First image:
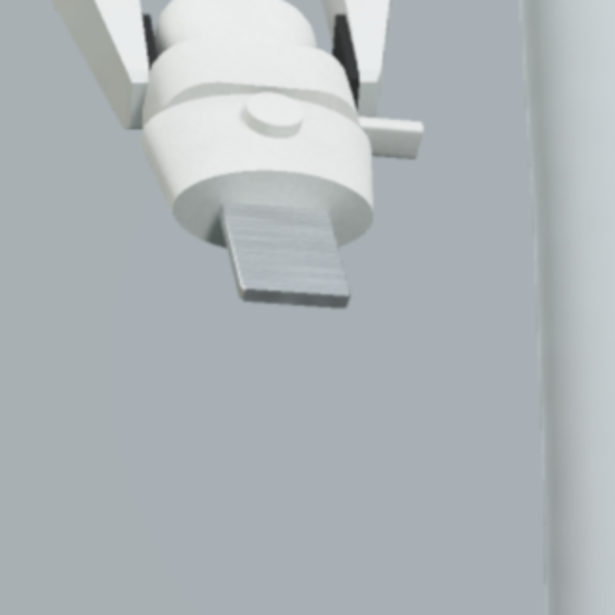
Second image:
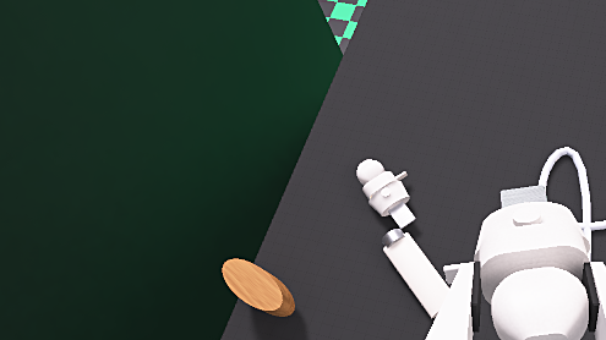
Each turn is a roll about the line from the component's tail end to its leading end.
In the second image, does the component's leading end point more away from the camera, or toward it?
Away

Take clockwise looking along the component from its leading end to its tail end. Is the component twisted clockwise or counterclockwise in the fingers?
Clockwise

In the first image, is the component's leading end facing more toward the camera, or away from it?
Toward

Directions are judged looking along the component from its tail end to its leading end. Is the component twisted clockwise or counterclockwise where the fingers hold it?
Counterclockwise
